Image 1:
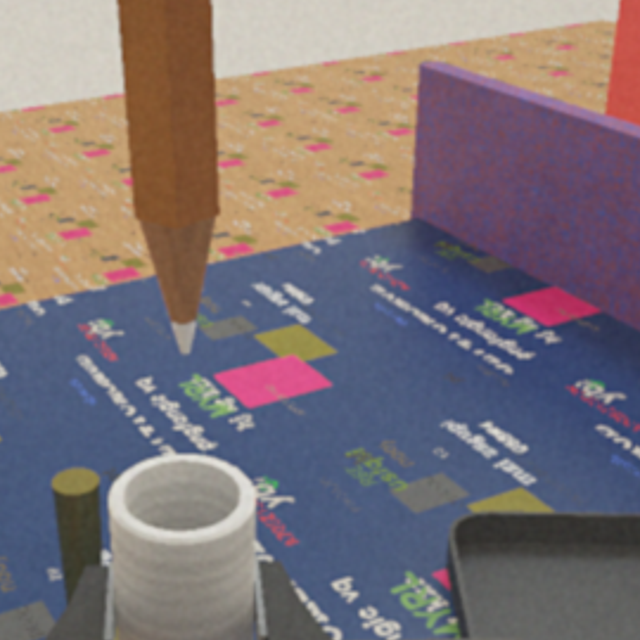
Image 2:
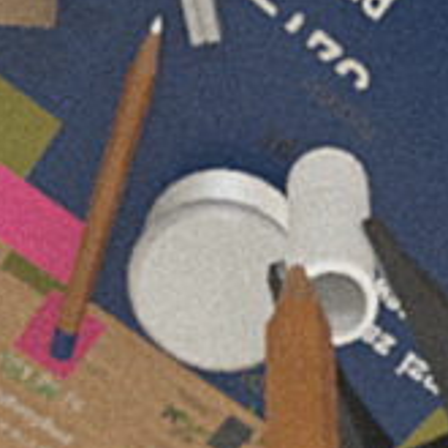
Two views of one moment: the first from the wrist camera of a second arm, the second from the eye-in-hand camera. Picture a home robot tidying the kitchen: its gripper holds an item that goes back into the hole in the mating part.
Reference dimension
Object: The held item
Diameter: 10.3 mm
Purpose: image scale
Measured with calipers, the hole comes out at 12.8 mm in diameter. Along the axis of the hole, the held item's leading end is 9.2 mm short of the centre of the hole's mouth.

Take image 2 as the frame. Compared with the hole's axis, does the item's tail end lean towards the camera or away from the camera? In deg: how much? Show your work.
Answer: If it were straight, the item would be seen about 26° from end-on
It's seen about 32° from end-on
Its tail end leans 32 - 26 = 6° away from the camera, so its leading end points towards the camera
Answer: away, 6°
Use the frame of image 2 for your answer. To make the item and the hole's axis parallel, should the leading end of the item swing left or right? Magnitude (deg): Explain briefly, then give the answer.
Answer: Leading end at (296, 255)
30 mm back along its center line: (300, 369)
If it were straight, that would be at (296, 351)
The difference has a component of 3.3 px right
At about 6.82 px/mm, that's 3.3 / 6.82 = 0.5 mm
Its tail end leans asin(0.5 / 30) = 1° that way, so its leading end points left
Answer: right, 1°
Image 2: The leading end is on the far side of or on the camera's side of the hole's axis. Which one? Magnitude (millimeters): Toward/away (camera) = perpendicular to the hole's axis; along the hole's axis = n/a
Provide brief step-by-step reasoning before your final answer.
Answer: Image 2: leading end at (296, 255), hole at (331, 305)
Image 1: leading end at (185, 351), hole at (181, 494)
Let g be the gap along the axis, d the offset away from image 2's camera, and s the offset to the right in image 2
s ≈ -5.8 mm
In image 2 it looks -7.9 mm out along the axis: 0.47 g + 0.88 d + 0.02 s = -7.9
In image 1 it looks 16.2 mm out along the axis: 0.8 g - 0.54 d - 0.26 s = 16.2
Solving: g = 9.1 mm, d = -13.7 mm
Answer: camera's side, 13.7 mm
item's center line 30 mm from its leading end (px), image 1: (171, 107)
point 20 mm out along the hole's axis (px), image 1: (177, 331)
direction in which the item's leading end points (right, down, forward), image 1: [0.05, 0.82, 0.57]
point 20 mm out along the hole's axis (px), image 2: (334, 365)
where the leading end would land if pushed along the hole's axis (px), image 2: (296, 230)
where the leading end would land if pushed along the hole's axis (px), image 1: (186, 418)
